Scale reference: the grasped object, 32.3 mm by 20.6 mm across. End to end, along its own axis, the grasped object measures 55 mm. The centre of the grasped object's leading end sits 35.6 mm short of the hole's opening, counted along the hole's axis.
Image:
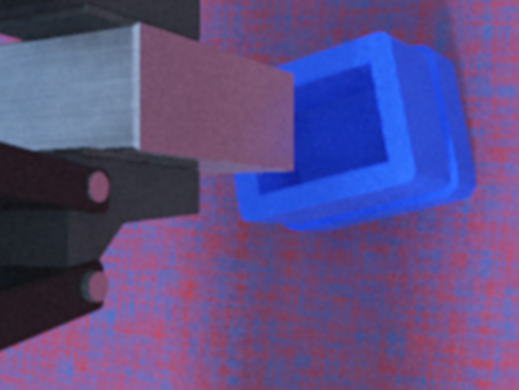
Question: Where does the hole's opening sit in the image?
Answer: (311, 130)
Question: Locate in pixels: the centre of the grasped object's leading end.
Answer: (229, 127)
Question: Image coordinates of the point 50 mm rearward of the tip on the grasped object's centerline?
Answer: (80, 97)
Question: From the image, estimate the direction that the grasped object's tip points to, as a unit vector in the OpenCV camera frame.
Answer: [0.53, 0.00, 0.85]
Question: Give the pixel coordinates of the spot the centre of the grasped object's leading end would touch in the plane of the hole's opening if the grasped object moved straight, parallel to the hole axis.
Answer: (302, 143)
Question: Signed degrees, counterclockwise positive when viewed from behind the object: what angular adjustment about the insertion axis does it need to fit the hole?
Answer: +12
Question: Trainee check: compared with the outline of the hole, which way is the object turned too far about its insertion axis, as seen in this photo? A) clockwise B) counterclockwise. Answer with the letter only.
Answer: A
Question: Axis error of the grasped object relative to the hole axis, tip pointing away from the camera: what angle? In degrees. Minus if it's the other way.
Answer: 0
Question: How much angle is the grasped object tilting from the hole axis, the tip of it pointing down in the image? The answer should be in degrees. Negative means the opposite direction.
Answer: -1
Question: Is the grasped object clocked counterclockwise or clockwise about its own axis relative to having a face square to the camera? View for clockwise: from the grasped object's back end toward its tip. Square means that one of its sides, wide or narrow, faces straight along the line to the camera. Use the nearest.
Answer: counterclockwise
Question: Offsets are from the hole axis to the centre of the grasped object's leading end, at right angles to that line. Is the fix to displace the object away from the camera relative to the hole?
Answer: No
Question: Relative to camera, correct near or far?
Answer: Near
